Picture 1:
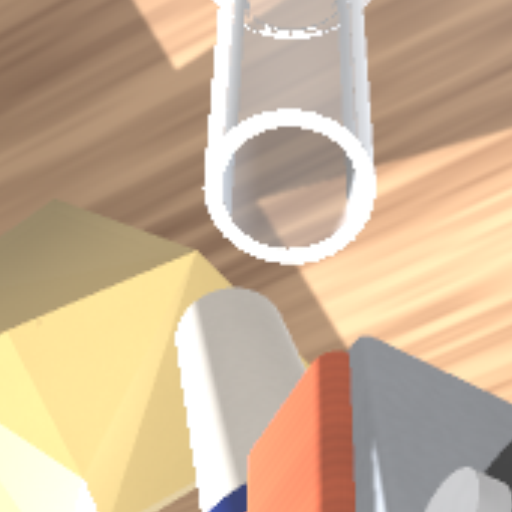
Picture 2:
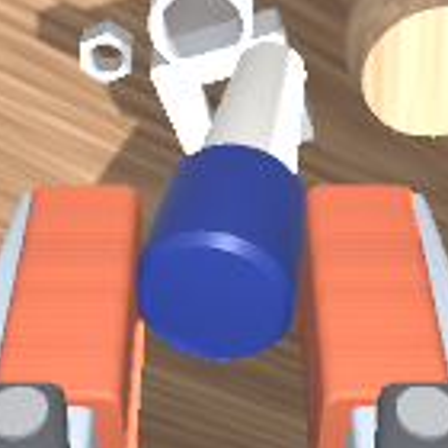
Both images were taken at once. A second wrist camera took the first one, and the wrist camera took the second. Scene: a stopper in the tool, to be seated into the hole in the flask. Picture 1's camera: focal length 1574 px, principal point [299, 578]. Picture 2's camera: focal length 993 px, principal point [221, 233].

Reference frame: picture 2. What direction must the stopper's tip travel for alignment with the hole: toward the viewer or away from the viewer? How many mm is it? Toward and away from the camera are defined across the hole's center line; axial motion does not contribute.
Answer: toward, 0.6 mm
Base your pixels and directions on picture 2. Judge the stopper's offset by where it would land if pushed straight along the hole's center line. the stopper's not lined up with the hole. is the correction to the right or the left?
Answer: to the left
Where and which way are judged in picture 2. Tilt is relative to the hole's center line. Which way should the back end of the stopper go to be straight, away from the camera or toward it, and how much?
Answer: Away from the camera, 7 degrees.
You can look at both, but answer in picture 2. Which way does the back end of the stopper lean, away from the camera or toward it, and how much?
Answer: Toward the camera, 7 degrees.
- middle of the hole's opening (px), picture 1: [289, 189]
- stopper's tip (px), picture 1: [230, 336]
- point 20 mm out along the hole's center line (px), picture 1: [288, 325]
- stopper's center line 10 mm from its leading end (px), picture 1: [249, 400]
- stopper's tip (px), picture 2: [270, 73]
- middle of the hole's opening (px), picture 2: [201, 27]
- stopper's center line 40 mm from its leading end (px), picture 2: [221, 261]
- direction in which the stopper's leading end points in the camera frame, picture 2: [0.16, -0.59, 0.79]
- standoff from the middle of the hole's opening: 10.2 mm
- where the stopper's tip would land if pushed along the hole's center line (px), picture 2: [267, 30]
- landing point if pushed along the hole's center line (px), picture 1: [234, 269]
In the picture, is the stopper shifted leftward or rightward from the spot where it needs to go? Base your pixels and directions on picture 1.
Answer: It's shifted leftward.
